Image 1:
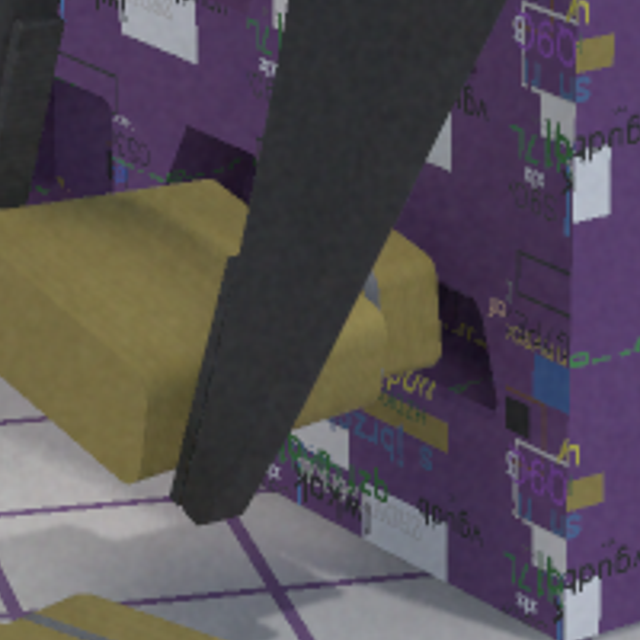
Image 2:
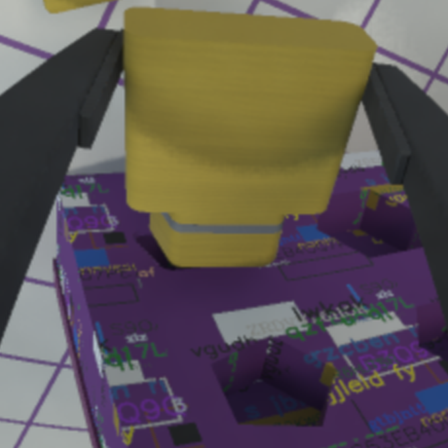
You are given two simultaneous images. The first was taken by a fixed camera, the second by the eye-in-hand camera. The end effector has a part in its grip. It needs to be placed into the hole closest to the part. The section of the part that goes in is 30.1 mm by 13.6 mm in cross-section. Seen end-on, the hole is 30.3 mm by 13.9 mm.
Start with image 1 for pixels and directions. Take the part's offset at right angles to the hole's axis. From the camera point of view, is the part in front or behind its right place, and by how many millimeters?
In front, 4.8 mm

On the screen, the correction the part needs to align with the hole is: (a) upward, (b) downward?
(b) downward

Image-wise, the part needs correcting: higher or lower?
Lower

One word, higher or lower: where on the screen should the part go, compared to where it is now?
lower

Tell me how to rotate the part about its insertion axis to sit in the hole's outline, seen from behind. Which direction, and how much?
Counterclockwise, 11 degrees

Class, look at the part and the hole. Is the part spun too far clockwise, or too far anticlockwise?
clockwise
